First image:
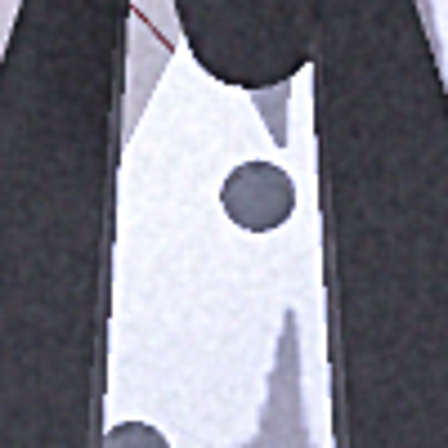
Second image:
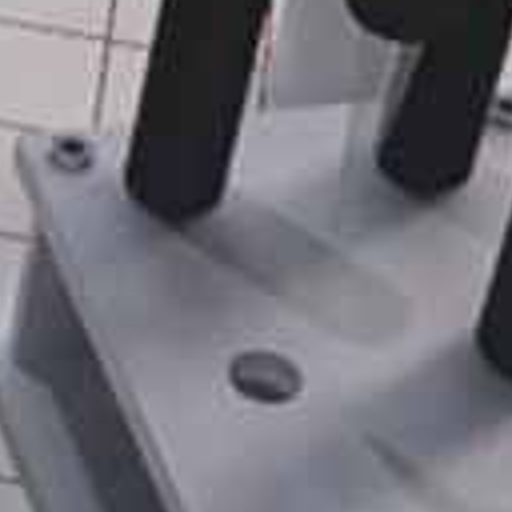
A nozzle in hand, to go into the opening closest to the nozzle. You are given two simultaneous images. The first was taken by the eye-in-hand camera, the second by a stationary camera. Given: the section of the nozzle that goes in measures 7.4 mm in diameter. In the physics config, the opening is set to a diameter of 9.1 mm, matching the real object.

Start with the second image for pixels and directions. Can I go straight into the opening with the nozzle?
No. Swing the nozzle's top 7 degrees away from the camera, pivoting on its tip. Move the nozzle 4 mm left. Then slide it straight in.

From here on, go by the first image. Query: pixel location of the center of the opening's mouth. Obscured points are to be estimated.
(258, 196)

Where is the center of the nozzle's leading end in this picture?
(281, 142)

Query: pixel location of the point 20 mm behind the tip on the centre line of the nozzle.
(268, 85)

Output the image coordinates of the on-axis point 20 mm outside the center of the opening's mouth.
(261, 134)

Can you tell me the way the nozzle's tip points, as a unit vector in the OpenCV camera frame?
[0.09, 0.43, 0.90]

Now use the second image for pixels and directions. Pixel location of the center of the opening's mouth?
(264, 377)

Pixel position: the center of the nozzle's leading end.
(337, 230)

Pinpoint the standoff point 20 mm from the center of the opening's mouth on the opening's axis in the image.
(295, 258)

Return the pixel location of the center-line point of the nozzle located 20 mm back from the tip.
(370, 116)

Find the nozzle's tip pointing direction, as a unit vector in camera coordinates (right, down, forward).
[-0.03, 0.69, 0.72]

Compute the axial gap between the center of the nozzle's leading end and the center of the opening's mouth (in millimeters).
26

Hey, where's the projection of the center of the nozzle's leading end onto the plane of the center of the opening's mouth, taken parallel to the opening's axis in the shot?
(295, 386)

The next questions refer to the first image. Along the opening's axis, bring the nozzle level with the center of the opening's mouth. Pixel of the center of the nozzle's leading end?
(276, 222)
